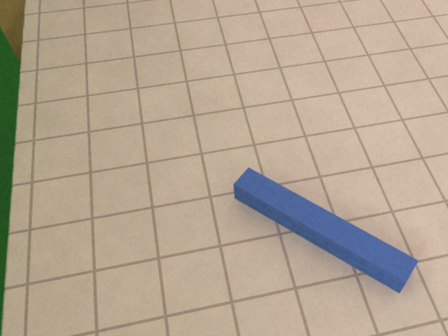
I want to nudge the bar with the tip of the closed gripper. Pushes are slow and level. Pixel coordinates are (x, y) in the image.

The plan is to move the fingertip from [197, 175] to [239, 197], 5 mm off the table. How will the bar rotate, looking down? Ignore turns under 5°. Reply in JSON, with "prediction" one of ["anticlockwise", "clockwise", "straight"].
{"prediction": "straight"}
